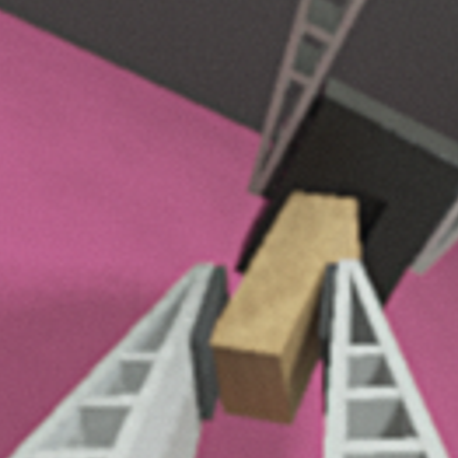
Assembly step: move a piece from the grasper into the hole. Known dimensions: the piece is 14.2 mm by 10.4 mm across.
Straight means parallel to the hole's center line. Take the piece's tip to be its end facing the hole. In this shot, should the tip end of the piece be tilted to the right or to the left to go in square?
It should be tilted to the left.
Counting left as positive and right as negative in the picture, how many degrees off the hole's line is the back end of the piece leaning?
15.1°
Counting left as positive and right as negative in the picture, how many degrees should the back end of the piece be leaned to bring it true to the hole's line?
-15.1°
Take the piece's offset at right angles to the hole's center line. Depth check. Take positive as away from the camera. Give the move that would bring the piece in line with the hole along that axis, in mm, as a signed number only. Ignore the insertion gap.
+10.2
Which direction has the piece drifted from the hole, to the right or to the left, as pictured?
It has drifted to the left.
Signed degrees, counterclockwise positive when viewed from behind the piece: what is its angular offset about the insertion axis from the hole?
+29.4
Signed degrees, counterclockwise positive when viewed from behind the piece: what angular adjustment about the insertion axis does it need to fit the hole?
-29.4
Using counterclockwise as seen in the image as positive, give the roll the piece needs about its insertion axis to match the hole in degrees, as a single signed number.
-29.4
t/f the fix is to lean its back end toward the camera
true
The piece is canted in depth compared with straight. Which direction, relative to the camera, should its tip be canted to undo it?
Away from the camera
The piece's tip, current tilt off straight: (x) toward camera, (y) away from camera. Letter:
x
